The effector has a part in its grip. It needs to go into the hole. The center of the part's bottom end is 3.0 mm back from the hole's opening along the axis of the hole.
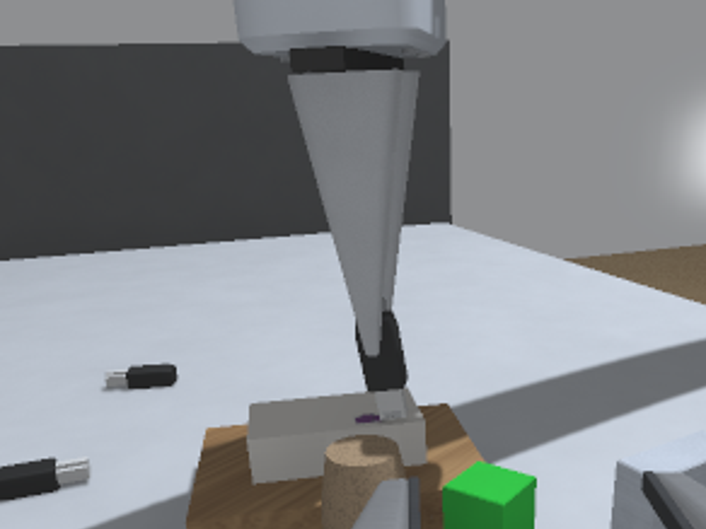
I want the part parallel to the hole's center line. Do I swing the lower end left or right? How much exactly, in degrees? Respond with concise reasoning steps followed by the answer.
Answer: Lower end at (394, 415)
30 mm back along its center line: (381, 352)
If it were straight, that would be at (391, 350)
The difference has a component of 9.8 px left
At about 2.38 px/mm, that's 9.8 / 2.38 = 4.1 mm
Its tail end leans asin(4.1 / 30) = 8° that way, so its lower end points right
=> left, 8°
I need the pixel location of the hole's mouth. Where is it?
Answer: (369, 419)
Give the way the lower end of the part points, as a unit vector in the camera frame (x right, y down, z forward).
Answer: [0.18, 0.88, 0.45]
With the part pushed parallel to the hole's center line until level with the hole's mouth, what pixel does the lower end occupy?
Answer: (394, 421)
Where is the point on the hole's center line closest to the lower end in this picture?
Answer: (368, 413)
